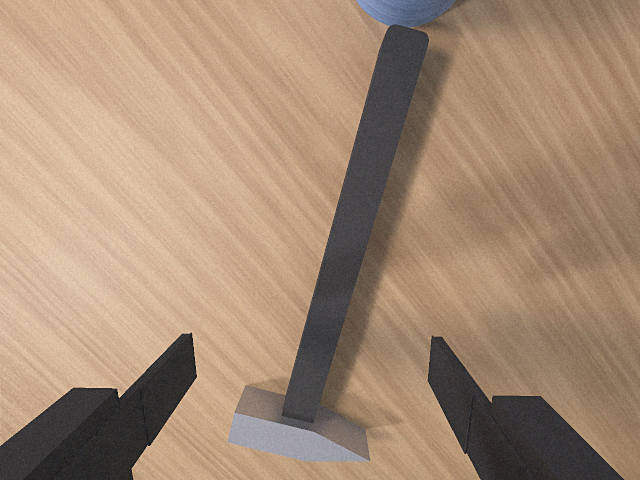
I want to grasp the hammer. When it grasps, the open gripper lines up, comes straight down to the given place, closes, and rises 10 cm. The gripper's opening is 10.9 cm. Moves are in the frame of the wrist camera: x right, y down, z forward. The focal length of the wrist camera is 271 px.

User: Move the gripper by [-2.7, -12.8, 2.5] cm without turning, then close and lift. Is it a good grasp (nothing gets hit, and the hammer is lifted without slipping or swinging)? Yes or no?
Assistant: No

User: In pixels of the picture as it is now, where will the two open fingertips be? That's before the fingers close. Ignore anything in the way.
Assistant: [167, 107] and [361, 105]

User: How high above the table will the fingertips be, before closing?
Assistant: 1.3 cm

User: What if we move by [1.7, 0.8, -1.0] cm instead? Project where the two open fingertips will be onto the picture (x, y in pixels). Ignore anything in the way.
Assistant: [222, 383] and [479, 388]

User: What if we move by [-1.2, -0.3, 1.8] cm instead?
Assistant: [187, 335] and [392, 337]

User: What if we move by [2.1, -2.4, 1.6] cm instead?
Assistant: [248, 297] and [457, 299]

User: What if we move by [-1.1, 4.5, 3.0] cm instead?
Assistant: [199, 410] and [388, 414]
